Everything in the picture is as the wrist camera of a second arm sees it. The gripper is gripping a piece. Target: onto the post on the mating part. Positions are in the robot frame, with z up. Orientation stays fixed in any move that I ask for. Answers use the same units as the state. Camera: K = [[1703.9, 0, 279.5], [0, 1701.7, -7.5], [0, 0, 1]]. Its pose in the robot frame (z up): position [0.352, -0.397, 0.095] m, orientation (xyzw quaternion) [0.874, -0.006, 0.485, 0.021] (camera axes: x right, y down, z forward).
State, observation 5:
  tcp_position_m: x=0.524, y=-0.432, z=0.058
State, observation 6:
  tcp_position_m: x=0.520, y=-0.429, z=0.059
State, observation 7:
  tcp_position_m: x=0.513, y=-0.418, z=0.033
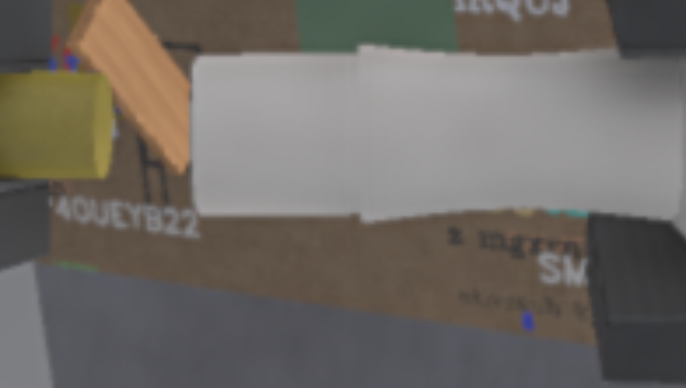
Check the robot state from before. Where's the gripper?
x=0.513, y=-0.418, z=0.033
